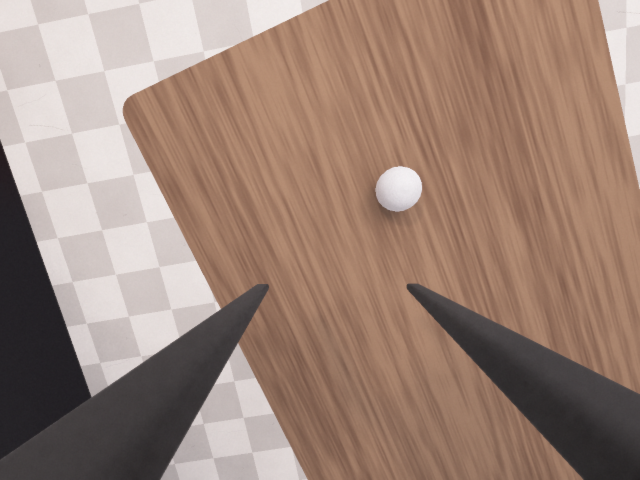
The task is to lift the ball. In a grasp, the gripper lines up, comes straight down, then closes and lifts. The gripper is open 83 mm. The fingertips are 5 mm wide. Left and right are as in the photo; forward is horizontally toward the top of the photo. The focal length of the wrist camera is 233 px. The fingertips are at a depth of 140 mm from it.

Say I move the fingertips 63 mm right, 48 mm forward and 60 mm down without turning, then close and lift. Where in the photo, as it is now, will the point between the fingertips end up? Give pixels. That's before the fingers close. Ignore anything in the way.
(409, 205)

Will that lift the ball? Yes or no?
No

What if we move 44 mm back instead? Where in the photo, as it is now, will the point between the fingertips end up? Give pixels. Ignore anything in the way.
(336, 354)

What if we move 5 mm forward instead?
(337, 278)
